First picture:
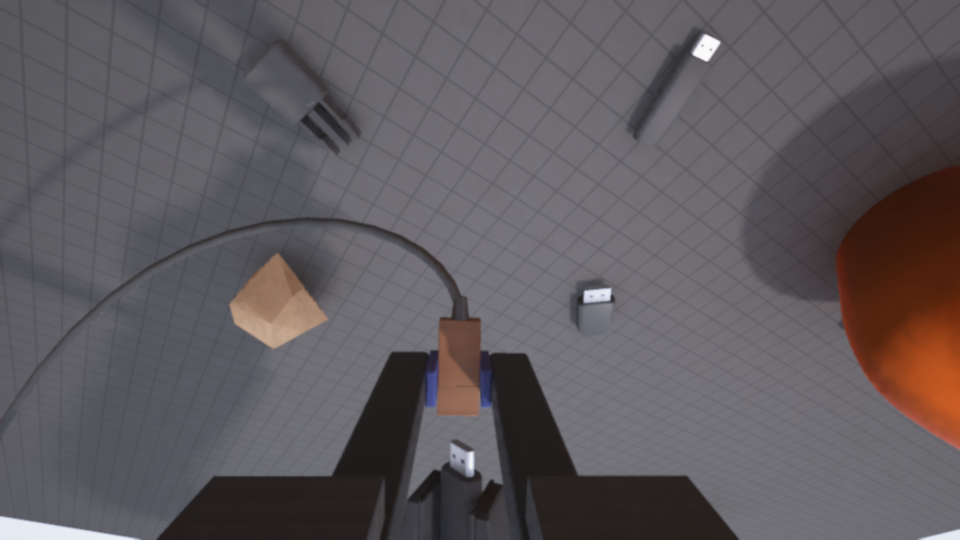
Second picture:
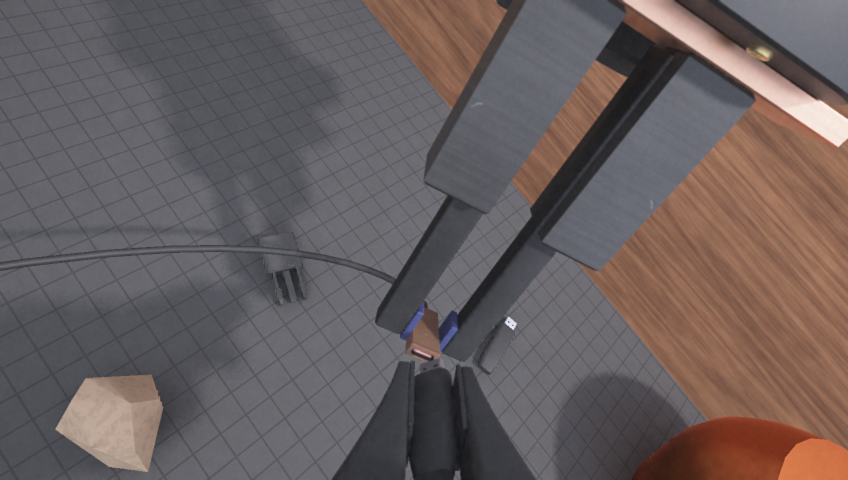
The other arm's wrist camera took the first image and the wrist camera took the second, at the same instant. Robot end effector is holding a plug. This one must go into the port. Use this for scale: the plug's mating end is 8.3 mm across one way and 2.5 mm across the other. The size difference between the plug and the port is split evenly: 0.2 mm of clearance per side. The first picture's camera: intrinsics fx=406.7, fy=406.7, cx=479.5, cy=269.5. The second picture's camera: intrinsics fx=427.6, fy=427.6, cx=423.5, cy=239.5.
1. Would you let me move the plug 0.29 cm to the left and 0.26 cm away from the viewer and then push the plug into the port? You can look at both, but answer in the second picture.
No. Roll the plug 50° clockwise, as seen from its tail end. Then make that move, and guide it straight in.
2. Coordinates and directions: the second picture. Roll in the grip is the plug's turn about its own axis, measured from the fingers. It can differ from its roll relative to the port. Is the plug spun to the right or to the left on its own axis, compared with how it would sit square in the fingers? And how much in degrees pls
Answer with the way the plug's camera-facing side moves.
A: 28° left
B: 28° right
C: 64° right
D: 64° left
A
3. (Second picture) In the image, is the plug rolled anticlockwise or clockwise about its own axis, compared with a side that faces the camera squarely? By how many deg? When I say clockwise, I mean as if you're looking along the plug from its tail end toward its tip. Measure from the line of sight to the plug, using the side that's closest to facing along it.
21° anticlockwise
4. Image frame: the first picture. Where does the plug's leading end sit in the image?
(462, 444)
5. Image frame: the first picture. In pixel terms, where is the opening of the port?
(458, 412)
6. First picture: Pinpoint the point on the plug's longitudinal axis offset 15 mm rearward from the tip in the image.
(460, 499)
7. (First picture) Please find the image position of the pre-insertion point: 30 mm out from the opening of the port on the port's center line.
(455, 518)
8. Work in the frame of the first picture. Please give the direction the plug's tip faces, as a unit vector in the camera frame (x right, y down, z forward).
[0.02, -1.00, -0.05]
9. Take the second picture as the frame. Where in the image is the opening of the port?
(422, 354)
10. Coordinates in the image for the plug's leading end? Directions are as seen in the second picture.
(431, 363)
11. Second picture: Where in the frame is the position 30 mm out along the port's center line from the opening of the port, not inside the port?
(422, 425)
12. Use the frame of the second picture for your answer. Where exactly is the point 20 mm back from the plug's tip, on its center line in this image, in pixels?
(432, 411)
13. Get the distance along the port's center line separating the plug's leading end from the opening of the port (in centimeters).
0.73
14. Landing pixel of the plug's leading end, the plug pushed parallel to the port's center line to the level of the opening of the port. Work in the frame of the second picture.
(431, 348)
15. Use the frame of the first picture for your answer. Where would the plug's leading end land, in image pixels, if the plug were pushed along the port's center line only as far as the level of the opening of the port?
(462, 417)
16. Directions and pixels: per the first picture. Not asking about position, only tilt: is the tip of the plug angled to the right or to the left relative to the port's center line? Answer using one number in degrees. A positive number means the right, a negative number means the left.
0
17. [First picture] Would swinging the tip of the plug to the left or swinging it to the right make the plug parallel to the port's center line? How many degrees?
0°
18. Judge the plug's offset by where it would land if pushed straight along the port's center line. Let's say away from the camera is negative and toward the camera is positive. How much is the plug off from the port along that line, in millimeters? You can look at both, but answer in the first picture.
+3.7 mm
